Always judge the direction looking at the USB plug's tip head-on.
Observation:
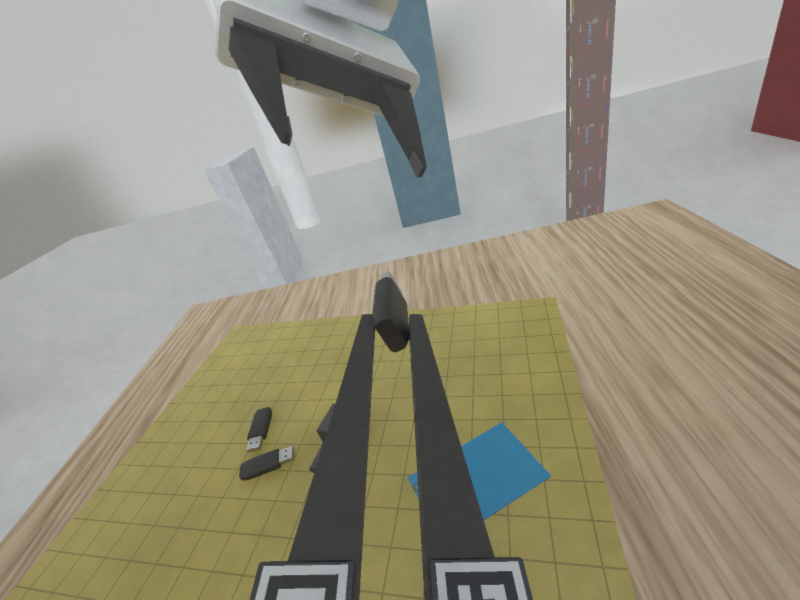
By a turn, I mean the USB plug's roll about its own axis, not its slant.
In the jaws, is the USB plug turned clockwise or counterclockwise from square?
clockwise
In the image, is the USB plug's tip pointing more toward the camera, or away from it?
away
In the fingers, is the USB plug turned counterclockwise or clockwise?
clockwise
